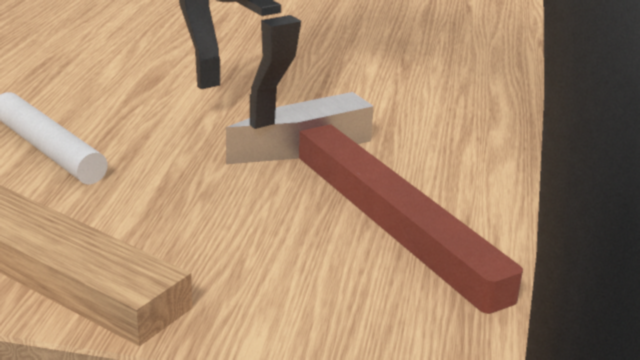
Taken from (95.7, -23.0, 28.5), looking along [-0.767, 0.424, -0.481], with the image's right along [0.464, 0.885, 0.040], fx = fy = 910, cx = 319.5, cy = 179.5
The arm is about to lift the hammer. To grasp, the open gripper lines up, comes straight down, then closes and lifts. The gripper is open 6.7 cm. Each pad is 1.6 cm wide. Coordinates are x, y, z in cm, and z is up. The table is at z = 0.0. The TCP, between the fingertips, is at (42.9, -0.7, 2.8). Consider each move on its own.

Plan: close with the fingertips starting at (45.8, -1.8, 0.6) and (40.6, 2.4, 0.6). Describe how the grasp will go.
A finger hits the hammer on the way in.

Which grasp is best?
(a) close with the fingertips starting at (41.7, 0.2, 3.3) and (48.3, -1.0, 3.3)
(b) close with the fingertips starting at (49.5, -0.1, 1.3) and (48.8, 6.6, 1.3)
(b)

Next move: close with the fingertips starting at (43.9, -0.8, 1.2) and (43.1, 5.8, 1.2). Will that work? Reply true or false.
false

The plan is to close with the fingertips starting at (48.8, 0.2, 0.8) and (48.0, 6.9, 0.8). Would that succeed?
Yes.
